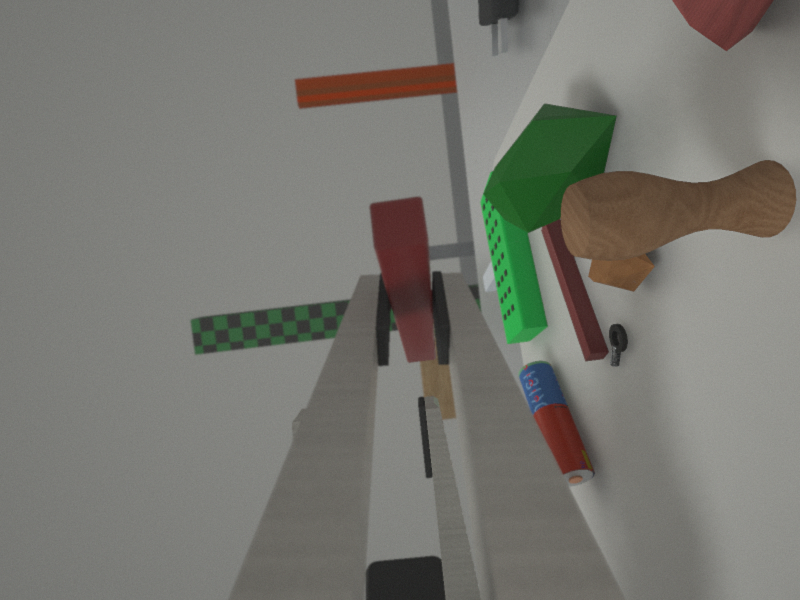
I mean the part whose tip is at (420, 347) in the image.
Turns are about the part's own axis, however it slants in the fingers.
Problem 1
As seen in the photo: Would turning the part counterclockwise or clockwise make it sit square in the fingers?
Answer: Clockwise
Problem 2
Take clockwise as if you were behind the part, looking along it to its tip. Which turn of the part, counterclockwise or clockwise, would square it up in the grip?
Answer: Clockwise
